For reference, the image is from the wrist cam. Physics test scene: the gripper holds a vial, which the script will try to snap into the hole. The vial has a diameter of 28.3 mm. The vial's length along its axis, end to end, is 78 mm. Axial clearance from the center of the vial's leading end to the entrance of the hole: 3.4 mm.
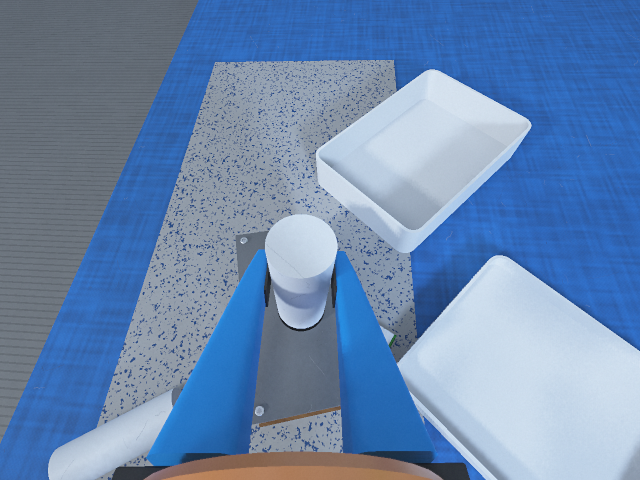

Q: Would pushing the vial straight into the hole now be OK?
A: Yes. It's lined up and straight, so push it straight in.
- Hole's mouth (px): (301, 307)
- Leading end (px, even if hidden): (301, 305)
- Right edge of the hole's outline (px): (324, 307)
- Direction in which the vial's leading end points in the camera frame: [-0.05, 0.48, 0.88]
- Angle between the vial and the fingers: 70°
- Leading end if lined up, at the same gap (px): (301, 305)
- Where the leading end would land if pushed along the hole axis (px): (301, 307)
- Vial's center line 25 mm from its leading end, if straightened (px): (301, 291)
